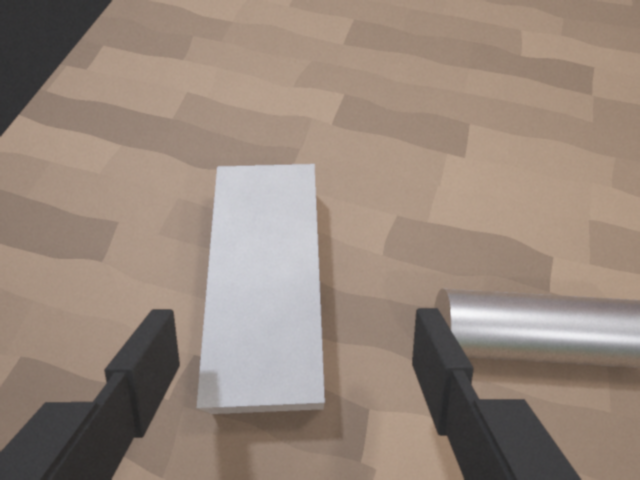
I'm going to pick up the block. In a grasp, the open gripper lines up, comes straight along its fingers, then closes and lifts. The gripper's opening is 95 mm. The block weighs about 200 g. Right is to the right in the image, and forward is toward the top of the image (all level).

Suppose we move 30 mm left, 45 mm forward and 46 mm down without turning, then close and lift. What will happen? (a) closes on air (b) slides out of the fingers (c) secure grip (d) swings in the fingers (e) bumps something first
c
